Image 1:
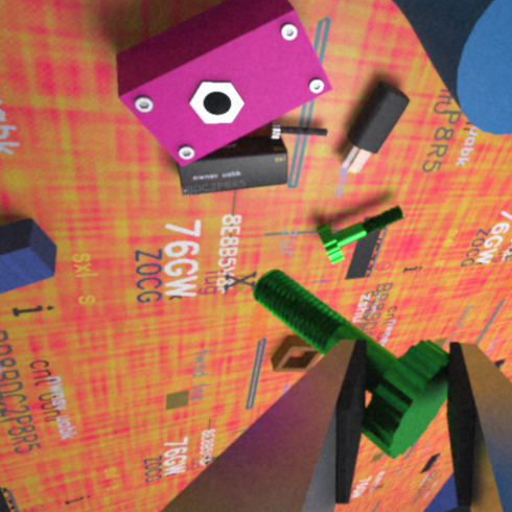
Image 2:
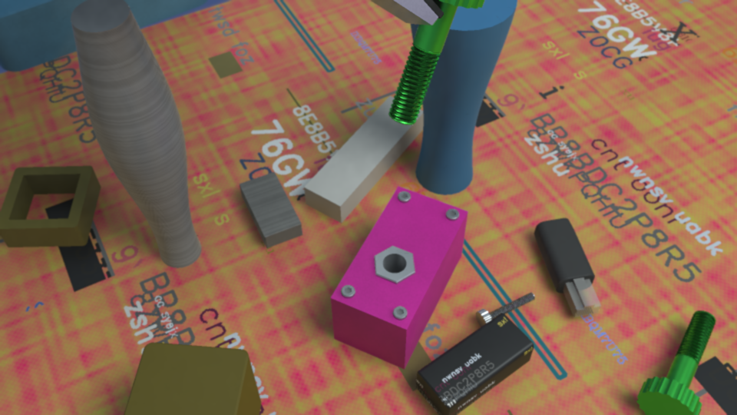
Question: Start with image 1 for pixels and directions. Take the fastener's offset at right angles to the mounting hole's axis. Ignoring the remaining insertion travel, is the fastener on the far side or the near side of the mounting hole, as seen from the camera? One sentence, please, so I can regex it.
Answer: It is on the far side.

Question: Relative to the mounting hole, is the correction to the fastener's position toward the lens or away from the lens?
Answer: Toward the lens

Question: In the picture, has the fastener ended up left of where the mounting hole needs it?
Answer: Yes

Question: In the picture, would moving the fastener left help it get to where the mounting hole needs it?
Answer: No

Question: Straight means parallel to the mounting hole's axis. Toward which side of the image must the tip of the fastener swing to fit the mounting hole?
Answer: Right

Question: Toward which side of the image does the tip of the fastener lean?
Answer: Left

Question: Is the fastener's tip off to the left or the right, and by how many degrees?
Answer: The left, 26.4°
